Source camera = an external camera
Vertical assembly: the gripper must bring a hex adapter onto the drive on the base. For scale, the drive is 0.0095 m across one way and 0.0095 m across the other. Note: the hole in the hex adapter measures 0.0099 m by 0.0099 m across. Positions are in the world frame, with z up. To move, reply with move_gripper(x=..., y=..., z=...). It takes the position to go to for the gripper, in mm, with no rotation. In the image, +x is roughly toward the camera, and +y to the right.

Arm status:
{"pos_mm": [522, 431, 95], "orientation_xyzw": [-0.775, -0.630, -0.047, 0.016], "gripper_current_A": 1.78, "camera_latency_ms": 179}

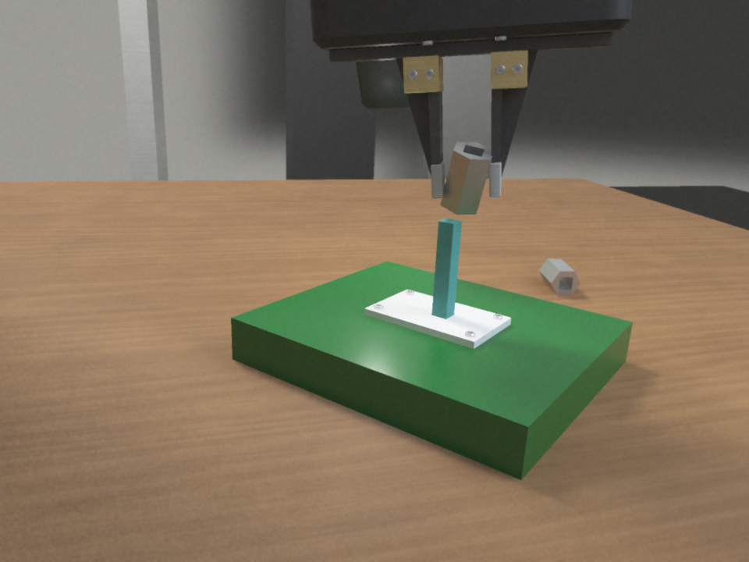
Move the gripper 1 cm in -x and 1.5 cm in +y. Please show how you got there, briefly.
Now at [522, 431, 95]
Move by [-10, 15, 0]
x: 522 - 10 = 512
y: 431 + 15 = 446
z: 95 + 0 = 95
Final answer: move_gripper(x=512, y=446, z=95)
